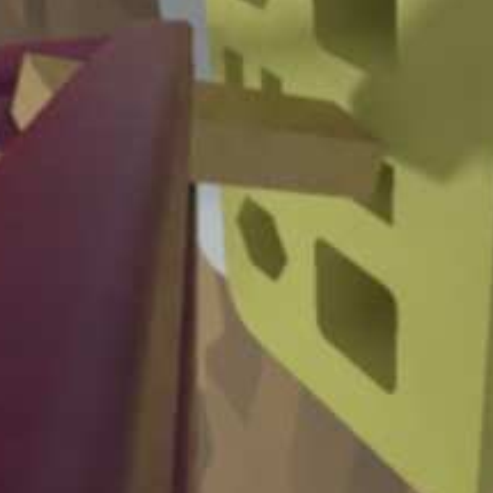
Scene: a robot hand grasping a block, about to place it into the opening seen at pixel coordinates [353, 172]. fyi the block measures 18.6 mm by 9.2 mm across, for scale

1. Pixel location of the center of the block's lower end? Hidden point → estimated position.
(351, 148)

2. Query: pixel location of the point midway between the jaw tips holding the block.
(168, 114)

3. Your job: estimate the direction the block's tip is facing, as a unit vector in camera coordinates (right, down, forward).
[0.88, 0.13, 0.46]

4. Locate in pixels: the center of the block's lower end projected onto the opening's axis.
(328, 182)

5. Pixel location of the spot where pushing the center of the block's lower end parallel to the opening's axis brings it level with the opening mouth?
(377, 138)

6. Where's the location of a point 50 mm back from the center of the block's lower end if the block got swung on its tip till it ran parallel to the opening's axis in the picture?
(64, 262)

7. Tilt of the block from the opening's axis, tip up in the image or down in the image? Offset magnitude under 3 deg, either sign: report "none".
Down

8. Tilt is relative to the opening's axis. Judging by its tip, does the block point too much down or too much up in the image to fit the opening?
down

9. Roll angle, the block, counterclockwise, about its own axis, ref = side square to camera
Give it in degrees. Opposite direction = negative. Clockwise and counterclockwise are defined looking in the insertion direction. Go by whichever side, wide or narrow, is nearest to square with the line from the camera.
-20

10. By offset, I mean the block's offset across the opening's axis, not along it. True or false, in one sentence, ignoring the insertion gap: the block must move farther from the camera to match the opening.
True, it must move farther from the camera.

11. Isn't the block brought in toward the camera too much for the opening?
Yes
